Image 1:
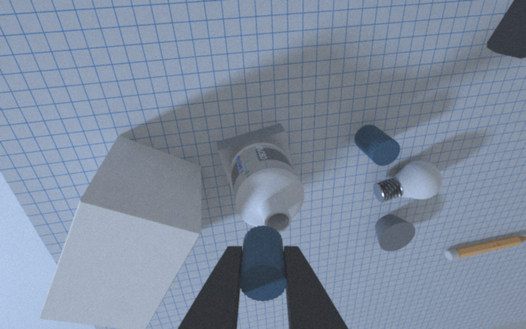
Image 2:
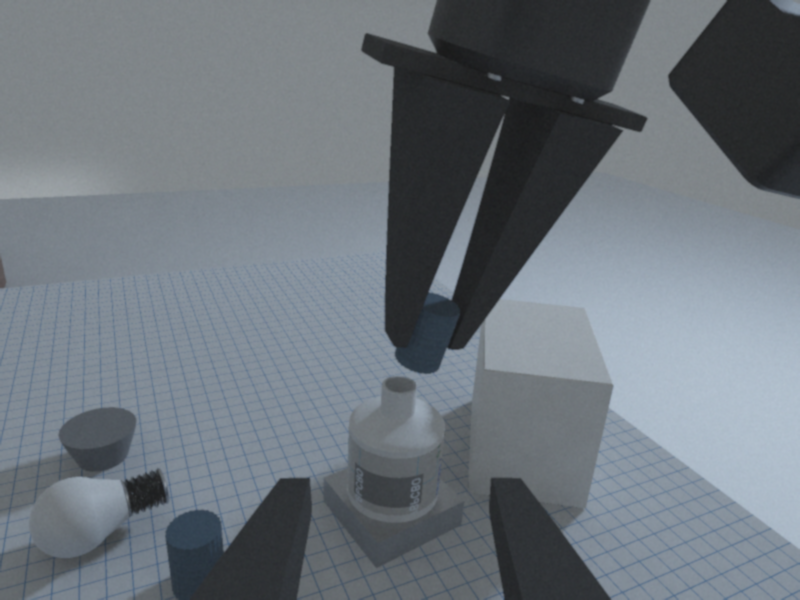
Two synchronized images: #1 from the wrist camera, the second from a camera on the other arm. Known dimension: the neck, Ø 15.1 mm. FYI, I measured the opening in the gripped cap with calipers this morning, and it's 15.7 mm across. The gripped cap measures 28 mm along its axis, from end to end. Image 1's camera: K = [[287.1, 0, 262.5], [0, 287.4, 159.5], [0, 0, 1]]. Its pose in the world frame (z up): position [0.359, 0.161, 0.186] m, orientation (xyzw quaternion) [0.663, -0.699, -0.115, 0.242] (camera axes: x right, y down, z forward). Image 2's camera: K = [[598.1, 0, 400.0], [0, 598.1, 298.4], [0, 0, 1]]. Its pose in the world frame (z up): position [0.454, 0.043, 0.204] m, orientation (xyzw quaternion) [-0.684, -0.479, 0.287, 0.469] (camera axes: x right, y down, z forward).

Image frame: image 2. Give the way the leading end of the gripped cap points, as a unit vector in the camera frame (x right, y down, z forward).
[-0.28, 0.86, 0.43]

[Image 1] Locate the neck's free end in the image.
[278, 222]

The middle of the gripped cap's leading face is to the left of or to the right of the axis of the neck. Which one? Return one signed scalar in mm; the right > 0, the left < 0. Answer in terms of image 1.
-10.8

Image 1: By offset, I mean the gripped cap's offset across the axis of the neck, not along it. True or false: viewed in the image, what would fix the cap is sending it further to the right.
True

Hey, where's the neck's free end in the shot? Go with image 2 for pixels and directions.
[399, 384]

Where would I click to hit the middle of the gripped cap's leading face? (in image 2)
[417, 359]

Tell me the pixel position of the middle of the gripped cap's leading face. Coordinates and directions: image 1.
[262, 241]

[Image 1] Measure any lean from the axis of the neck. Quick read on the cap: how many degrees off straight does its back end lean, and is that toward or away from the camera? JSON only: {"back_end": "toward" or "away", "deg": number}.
{"back_end": "toward", "deg": 10}

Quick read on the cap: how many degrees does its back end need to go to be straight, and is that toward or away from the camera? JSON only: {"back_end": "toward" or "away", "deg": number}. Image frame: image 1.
{"back_end": "away", "deg": 10}

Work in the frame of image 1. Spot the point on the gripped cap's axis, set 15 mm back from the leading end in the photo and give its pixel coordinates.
[262, 262]

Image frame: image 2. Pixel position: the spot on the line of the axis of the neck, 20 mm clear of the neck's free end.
[402, 342]

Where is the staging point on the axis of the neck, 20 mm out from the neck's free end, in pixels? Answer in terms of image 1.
[287, 249]

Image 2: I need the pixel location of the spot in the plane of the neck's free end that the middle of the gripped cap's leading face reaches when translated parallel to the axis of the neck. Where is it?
[415, 375]

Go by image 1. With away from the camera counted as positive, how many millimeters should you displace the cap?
-2.8 mm

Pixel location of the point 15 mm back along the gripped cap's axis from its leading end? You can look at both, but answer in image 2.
[427, 330]

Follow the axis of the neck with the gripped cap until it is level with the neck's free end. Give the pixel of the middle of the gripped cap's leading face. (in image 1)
[260, 231]

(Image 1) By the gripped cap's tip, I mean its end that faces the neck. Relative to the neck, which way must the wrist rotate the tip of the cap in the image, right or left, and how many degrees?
Left, 9 degrees

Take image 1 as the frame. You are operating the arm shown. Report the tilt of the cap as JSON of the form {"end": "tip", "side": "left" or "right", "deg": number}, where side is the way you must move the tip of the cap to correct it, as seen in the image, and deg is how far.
{"end": "tip", "side": "left", "deg": 9}
